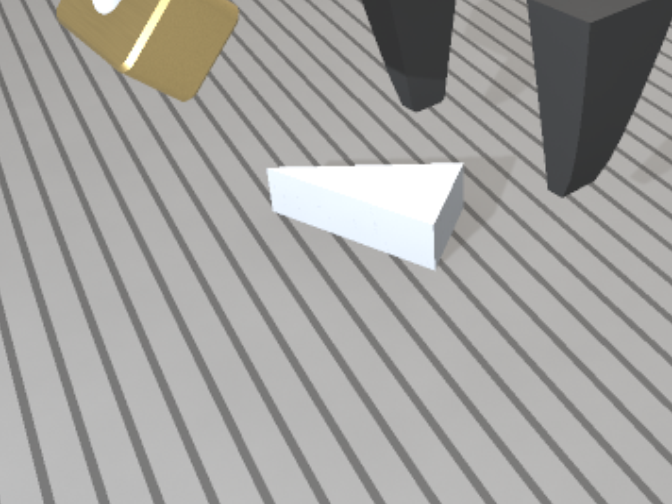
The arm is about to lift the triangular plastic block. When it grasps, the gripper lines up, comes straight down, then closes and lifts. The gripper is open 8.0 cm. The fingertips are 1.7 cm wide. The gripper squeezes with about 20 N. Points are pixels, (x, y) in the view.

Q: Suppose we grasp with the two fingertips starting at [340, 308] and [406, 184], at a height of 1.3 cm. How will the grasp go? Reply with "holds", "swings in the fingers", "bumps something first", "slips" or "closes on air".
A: bumps something first
